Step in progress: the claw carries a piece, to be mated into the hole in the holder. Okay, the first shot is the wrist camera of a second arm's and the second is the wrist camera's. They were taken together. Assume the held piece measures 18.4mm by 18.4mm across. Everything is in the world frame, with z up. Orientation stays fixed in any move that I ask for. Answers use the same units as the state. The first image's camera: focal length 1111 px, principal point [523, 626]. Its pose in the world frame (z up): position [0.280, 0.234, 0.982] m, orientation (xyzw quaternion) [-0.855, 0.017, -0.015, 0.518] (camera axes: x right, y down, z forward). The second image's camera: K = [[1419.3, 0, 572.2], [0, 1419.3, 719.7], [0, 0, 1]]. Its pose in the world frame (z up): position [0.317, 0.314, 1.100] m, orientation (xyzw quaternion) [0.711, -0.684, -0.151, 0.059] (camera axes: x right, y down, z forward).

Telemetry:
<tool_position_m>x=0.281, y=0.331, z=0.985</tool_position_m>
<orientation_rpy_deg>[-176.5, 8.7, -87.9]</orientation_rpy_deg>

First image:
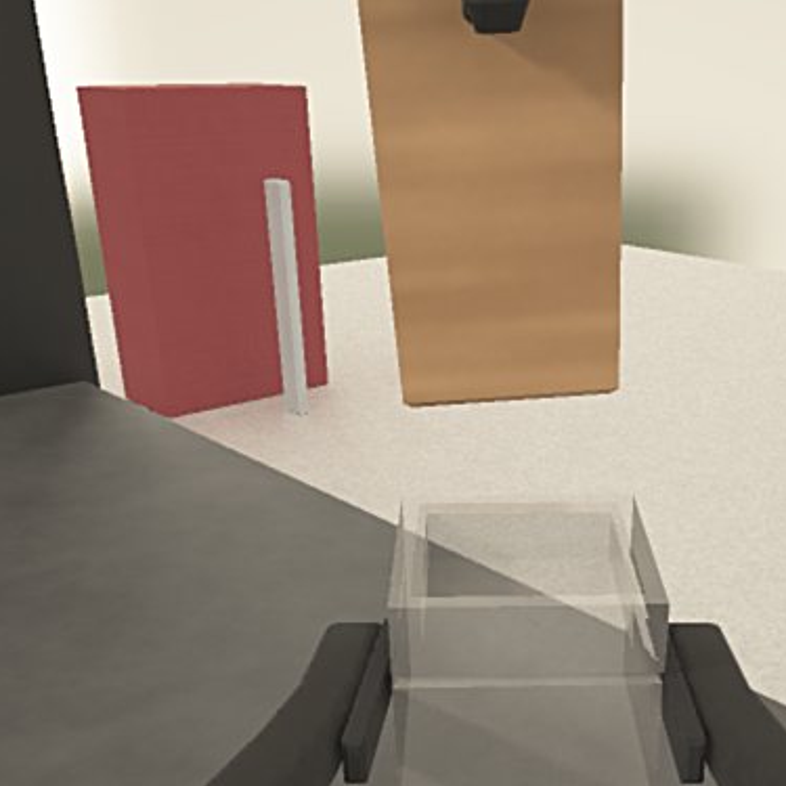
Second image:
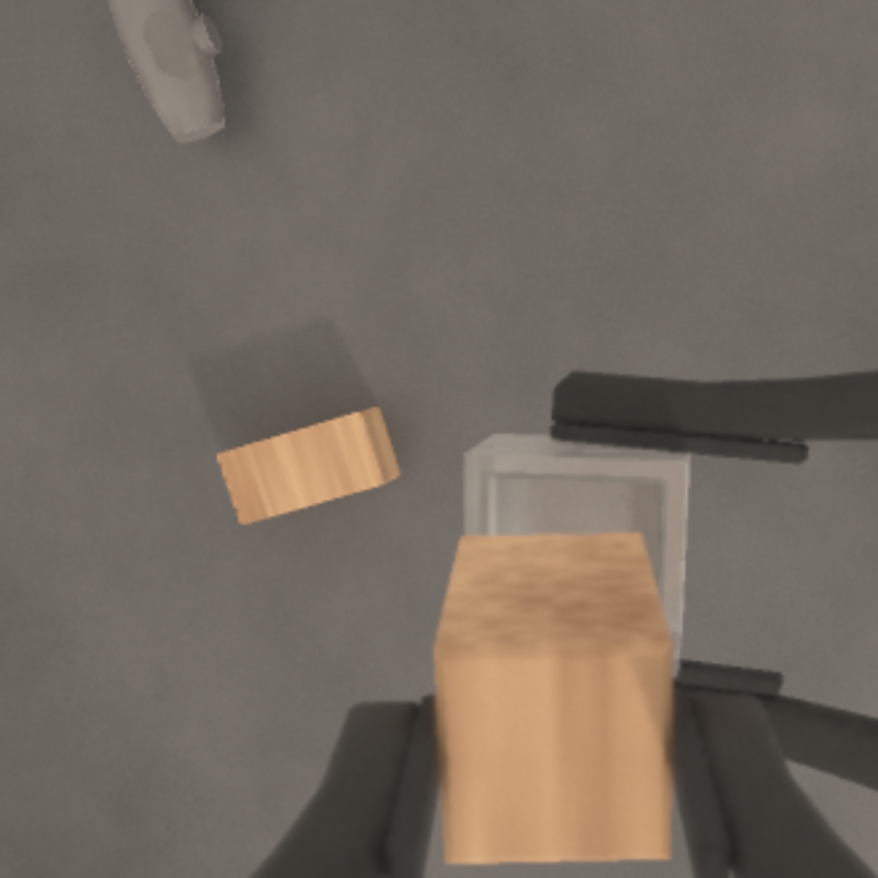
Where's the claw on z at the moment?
0.985 m
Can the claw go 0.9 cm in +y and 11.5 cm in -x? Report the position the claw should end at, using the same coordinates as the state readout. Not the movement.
x=0.166, y=0.340, z=0.985
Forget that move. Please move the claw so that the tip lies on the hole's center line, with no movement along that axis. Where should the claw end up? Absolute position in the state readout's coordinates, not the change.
x=0.283, y=0.331, z=0.985
